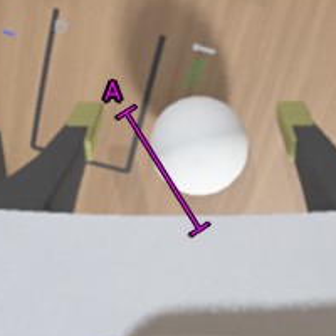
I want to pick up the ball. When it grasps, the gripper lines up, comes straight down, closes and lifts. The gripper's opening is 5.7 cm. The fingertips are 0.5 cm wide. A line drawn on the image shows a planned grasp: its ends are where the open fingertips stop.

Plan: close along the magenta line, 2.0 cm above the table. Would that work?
No.
